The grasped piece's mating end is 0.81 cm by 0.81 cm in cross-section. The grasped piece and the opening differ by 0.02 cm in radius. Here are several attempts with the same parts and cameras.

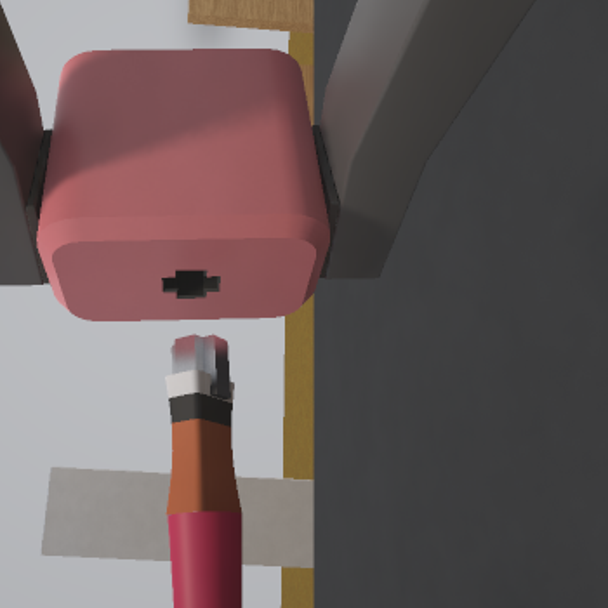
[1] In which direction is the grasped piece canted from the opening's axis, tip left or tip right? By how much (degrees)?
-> 0°

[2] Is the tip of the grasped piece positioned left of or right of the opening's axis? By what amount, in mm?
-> Right, 1.0 mm

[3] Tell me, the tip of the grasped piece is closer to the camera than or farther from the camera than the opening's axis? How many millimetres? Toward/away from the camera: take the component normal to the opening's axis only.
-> Farther, 3.7 mm
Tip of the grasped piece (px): (199, 342)

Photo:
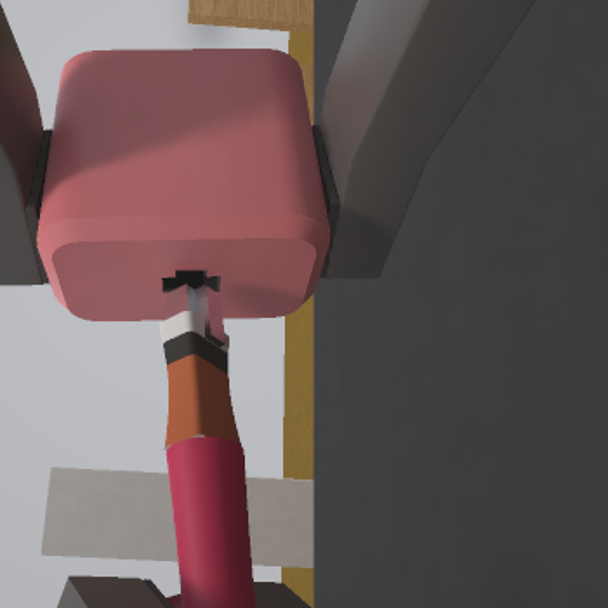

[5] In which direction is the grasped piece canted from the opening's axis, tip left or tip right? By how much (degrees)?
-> Left, 3°

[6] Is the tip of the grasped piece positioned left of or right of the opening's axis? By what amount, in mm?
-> 0.0 mm

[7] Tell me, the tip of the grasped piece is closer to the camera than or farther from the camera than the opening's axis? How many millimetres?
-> 0.0 mm
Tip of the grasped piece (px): (191, 299)

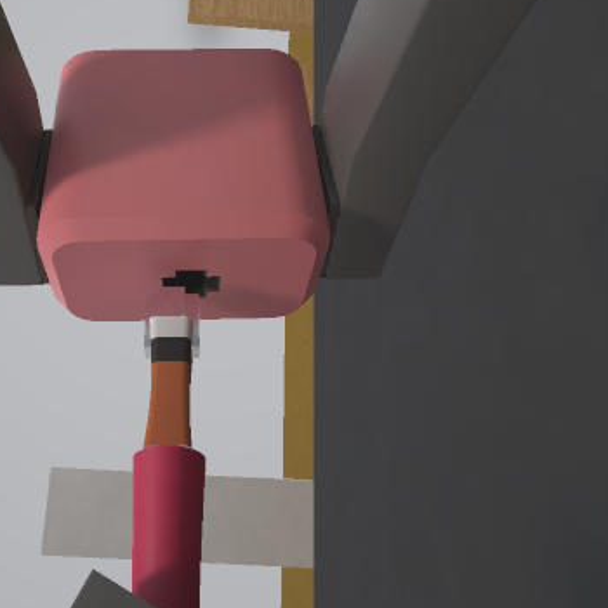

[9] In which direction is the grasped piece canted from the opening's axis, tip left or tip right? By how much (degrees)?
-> Right, 2°

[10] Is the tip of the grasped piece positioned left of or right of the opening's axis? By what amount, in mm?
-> Left, 2.8 mm

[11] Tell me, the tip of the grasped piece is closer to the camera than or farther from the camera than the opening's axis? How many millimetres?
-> Closer, 0.2 mm
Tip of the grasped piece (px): (173, 299)

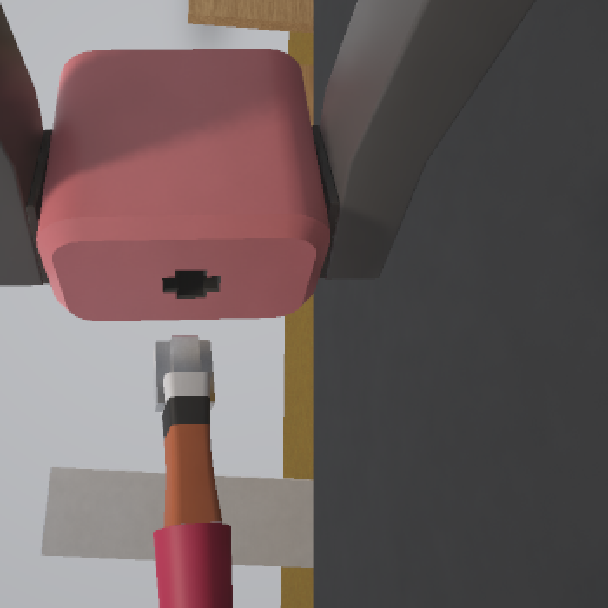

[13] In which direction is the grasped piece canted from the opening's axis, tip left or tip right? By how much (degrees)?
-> Left, 2°

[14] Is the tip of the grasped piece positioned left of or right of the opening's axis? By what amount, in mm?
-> Left, 1.7 mm

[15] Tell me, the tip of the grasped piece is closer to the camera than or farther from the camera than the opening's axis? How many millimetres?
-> Closer, 2.0 mm
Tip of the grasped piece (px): (181, 345)

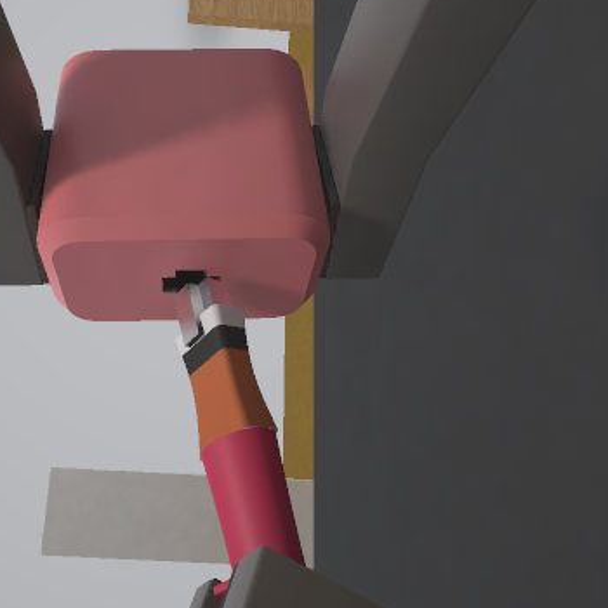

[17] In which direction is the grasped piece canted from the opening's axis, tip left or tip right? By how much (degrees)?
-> Left, 10°

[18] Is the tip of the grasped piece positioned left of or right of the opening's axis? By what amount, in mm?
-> Right, 1.5 mm

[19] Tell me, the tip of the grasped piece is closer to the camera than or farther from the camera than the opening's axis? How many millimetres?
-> Closer, 0.2 mm
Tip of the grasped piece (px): (201, 293)

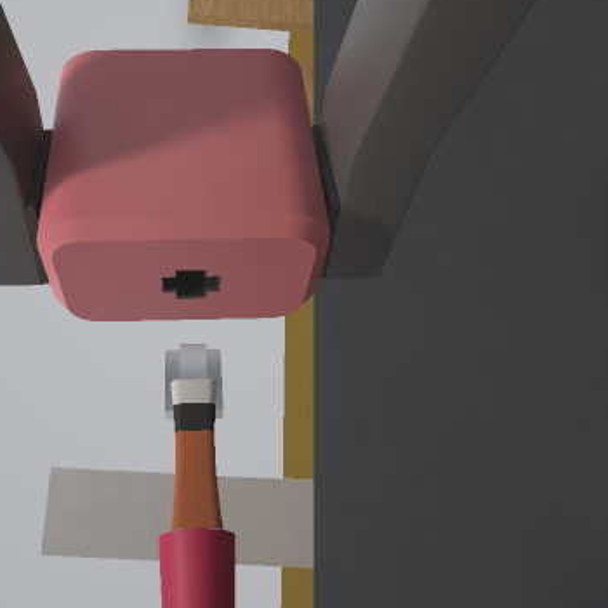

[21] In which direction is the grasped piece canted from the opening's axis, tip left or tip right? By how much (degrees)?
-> 0°

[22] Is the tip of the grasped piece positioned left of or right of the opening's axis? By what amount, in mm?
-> 0.0 mm

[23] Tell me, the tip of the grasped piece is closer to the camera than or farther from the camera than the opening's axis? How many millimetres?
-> 0.0 mm
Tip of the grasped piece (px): (192, 354)
